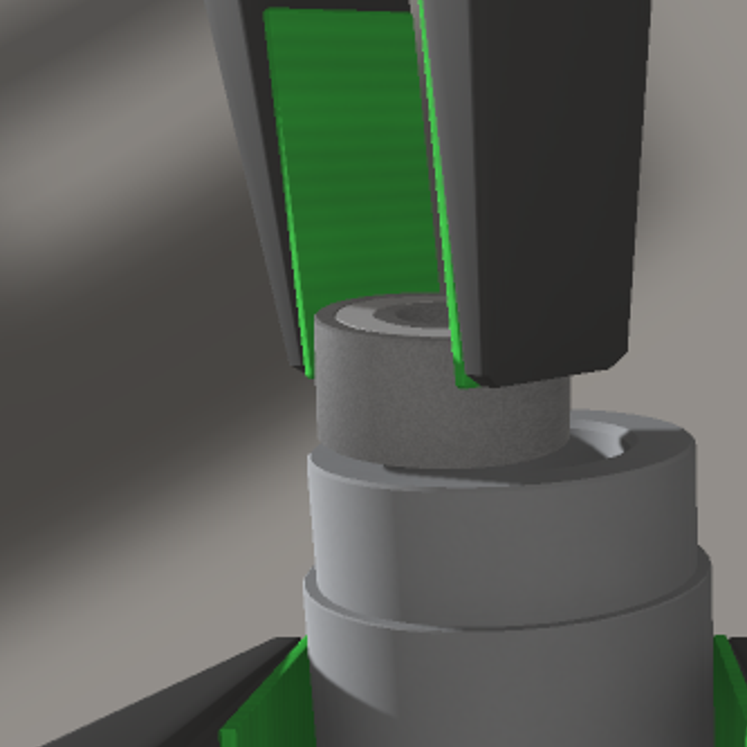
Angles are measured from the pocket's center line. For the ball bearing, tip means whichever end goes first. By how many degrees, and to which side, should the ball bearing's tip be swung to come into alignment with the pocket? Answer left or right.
3.3 degrees, right
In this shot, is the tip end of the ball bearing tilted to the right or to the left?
It's tilted to the left.
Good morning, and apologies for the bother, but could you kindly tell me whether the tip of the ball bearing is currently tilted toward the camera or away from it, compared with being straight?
Away
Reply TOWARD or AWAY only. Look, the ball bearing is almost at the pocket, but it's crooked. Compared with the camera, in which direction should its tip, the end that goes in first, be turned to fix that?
TOWARD
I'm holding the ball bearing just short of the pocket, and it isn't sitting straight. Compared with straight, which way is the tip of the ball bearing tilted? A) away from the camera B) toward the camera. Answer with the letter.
A
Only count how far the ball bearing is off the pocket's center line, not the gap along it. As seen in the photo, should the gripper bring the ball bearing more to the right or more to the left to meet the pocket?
It should bring it more to the right.
